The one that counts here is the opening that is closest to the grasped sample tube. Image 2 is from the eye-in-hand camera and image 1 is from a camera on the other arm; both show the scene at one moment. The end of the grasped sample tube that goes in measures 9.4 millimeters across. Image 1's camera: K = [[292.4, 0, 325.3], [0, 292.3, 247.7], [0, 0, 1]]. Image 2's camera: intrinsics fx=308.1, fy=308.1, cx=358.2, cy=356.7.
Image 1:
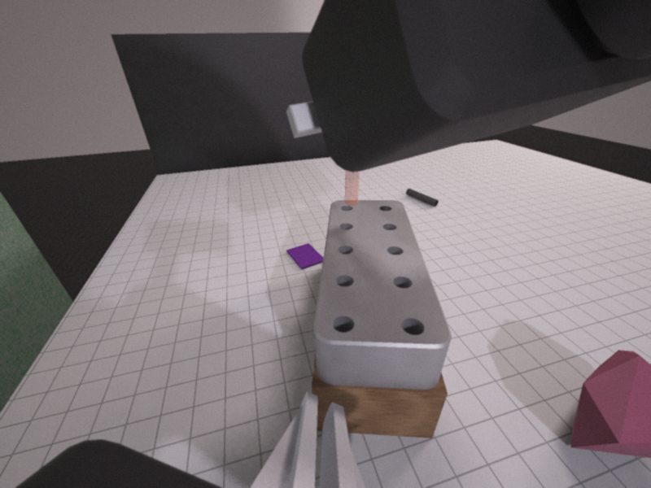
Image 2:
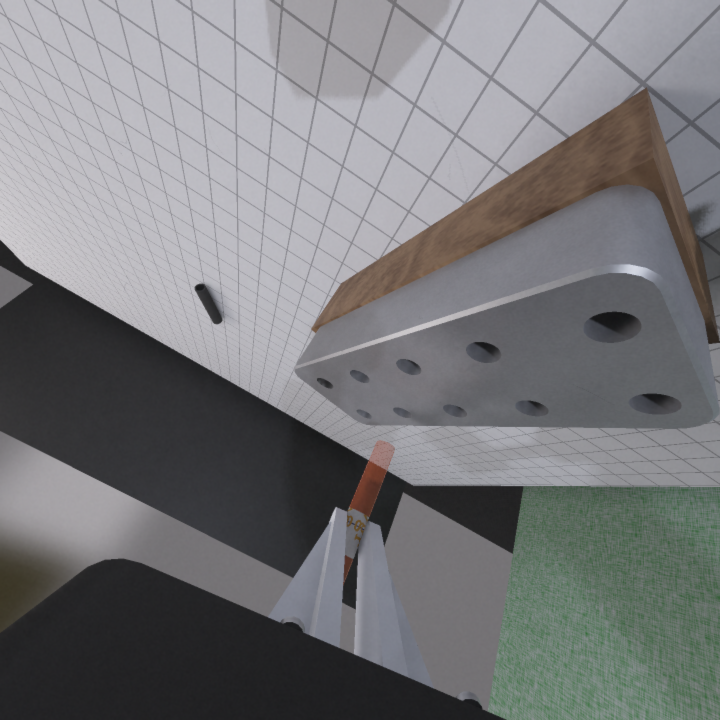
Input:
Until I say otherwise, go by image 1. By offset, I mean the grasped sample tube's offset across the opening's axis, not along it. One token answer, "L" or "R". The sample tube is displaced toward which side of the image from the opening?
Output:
R
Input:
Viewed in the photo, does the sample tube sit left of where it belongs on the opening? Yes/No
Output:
No
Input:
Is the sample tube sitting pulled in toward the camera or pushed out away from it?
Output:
Pulled in toward the camera, 2 mm.
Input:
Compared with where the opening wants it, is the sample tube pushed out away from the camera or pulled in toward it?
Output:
Pulled in
